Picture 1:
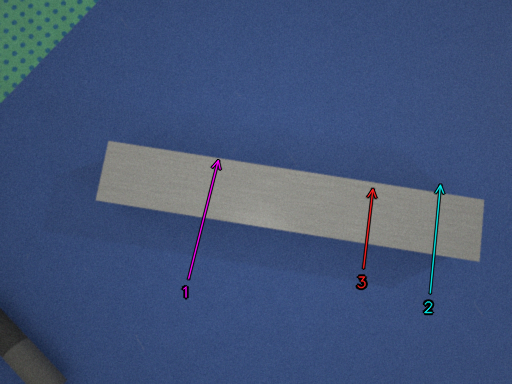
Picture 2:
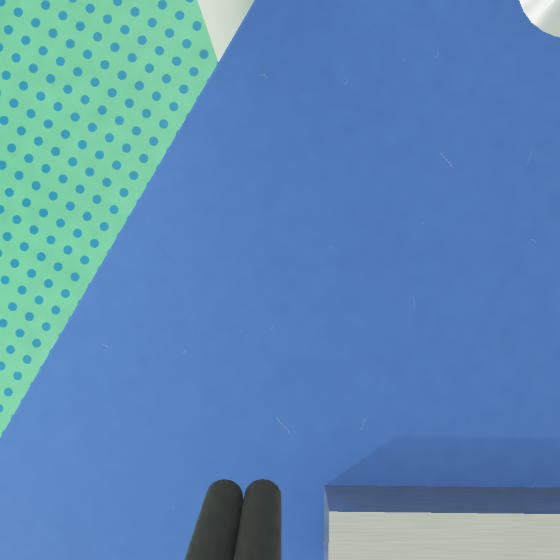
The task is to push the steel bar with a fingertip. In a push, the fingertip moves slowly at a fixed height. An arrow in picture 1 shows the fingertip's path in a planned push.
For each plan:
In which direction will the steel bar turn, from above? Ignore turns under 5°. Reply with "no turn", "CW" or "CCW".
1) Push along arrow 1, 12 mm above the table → CW
